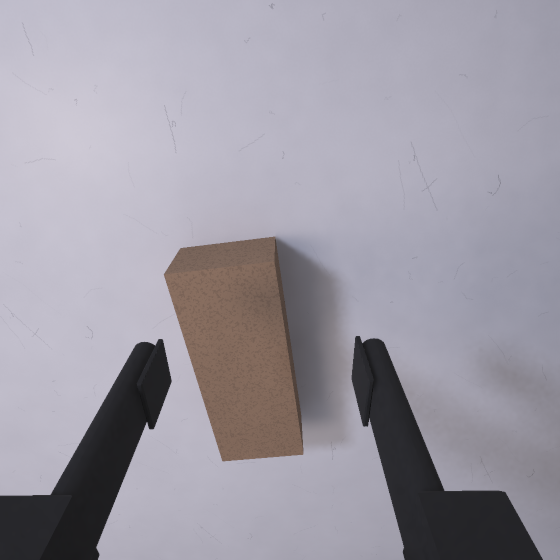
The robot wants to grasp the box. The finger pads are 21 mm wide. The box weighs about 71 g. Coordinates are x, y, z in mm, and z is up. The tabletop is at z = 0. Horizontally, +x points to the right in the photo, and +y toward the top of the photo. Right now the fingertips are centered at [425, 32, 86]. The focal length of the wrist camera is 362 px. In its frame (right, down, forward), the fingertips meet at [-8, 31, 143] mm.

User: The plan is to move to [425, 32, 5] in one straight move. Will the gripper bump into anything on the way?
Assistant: Yes
